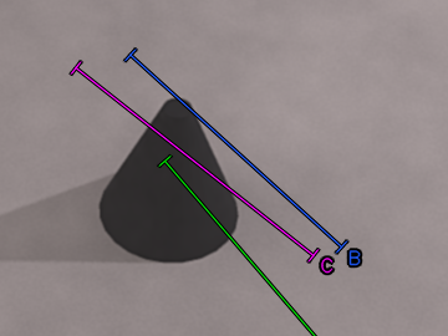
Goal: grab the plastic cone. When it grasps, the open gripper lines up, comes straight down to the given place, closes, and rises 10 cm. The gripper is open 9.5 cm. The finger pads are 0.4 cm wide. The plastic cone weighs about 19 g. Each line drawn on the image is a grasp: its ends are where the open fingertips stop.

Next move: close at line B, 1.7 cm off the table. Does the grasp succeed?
No.
